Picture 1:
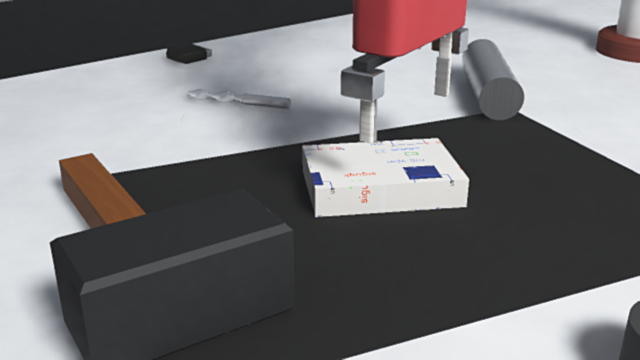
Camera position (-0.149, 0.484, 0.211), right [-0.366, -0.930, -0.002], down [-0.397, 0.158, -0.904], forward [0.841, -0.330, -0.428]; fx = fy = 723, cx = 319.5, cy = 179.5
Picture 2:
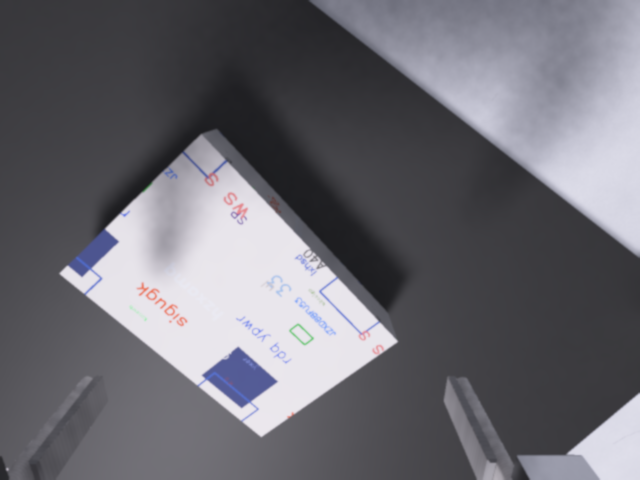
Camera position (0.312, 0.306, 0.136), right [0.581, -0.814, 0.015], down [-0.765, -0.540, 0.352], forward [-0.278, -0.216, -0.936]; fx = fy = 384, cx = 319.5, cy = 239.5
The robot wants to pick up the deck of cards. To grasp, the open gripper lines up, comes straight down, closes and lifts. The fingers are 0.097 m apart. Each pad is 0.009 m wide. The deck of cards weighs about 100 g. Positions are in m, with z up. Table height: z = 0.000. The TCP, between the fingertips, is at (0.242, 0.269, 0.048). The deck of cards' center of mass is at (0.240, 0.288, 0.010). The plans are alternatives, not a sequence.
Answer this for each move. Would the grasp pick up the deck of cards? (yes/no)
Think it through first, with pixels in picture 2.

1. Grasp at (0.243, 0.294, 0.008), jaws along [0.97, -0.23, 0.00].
Open fingertips: (147, 351) and (331, 191)
Their height above the table: 0.008 m
Way in: clear.
The fingers overlap it by 0.012 m from their tips.
Width at the pads: 0.067 m
Once gripped, the pads press on it head-on.
Weight: about 100 g
Center of mass: (240, 295), 0.007 m horizontally from the middle of where it's gripped
The pads can hold that.
Answer: yes

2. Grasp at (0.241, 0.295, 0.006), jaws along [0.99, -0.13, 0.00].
Open fingertips: (153, 358) and (317, 186)
Their height above the table: 0.006 m
Way in: clear.
The fingers overlap it by 0.013 m from their tips.
Width at the pads: 0.069 m
Once gripped, the pads press on it about 5° from head-on.
Weight: about 100 g
Center of mass: (240, 295), 0.007 m horizontally from the middle of where it's gripped
The pads can hold that.
Answer: yes

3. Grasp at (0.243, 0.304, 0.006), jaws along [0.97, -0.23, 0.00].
Open fingertips: (126, 336) and (308, 173)
Their height above the table: 0.006 m
Way in: clear.
The fingers overlap it by 0.013 m from their tips.
Width at the pads: 0.068 m
Once gripped, the pads press on it head-on.
Weight: about 100 g
Center of mass: (240, 295), 0.017 m horizontally from the middle of where it's gripped
The pads can hold that.
Answer: yes

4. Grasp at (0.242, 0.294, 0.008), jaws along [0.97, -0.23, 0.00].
Open fingertips: (144, 352) and (328, 193)
Their height above the table: 0.008 m
Way in: clear.
The fingers overlap it by 0.011 m from their tips.
Width at the pads: 0.067 m
Once gripped, the pads press on it head-on.
Weight: about 100 g
Center of mass: (240, 295), 0.007 m horizontally from the middle of where it's gripped
The pads can hold that.
Answer: yes

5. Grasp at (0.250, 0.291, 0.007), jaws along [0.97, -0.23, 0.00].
Open fingertips: (162, 341) and (351, 180)
Their height above the table: 0.007 m
Way in: clear.
The fingers overlap it by 0.012 m from their tips.
Width at the pads: 0.067 m
Once gripped, the pads press on it head-on.
Weight: about 100 g
Center of mass: (240, 295), 0.006 m horizontally from the middle of where it's gripped
The pads can hold that.
Answer: yes

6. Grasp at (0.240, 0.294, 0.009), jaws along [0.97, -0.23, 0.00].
Open fingertips: (141, 357) and (326, 198)
Their height above the table: 0.009 m
Way in: clear.
The fingers overlap it by 0.010 m from their tips.
Width at the pads: 0.067 m
Once gripped, the pads press on it head-on.
Weight: about 100 g
Center of mass: (240, 295), 0.007 m horizontally from the middle of where it's gripped
The pads can hold that.
Answer: yes
